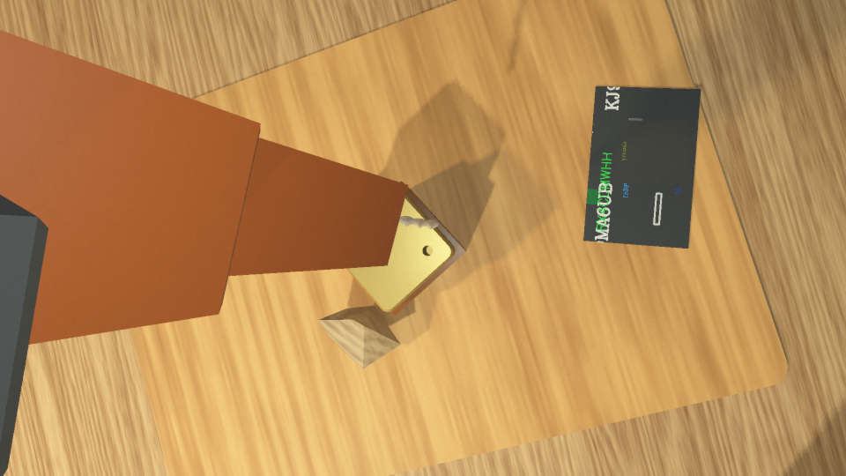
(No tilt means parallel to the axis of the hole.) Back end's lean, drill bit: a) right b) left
b
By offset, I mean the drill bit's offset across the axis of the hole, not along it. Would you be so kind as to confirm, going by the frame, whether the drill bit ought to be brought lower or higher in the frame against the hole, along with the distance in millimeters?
Lower, 10.7 mm
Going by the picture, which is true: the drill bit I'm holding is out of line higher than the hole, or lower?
higher
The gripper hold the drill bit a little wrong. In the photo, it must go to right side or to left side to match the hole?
Left side
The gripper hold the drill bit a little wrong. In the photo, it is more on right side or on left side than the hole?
Right side
